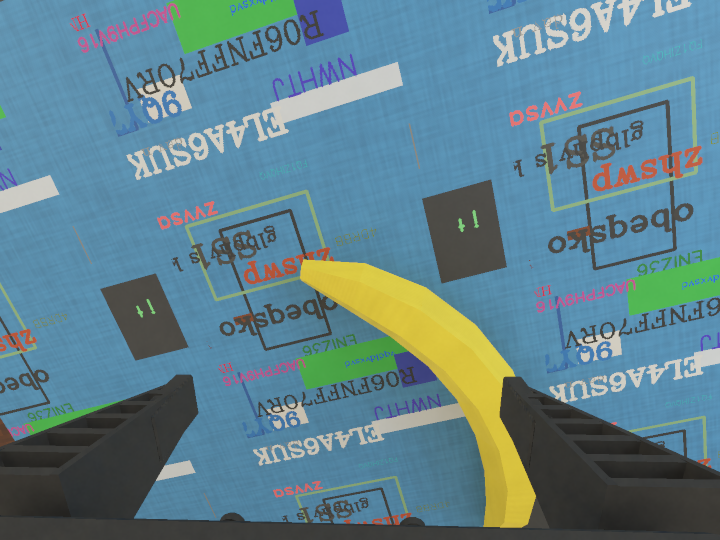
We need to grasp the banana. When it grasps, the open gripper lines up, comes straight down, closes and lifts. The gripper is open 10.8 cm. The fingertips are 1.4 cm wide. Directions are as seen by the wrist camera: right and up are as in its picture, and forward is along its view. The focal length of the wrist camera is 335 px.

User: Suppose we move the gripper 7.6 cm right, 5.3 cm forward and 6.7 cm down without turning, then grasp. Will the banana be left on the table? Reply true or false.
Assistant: false

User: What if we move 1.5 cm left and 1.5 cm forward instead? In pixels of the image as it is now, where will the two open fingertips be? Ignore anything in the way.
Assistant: [176, 380] and [445, 382]
